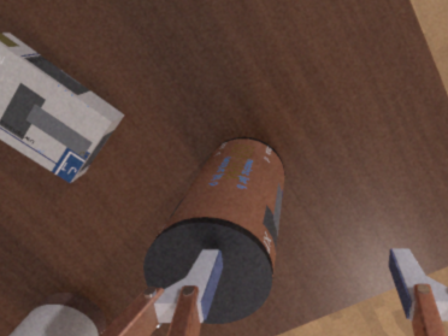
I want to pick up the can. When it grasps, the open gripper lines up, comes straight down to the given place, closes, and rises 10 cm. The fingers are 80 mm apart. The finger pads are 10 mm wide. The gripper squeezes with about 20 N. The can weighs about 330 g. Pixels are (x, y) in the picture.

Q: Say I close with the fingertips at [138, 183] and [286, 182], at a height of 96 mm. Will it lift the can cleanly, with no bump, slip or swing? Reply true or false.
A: false
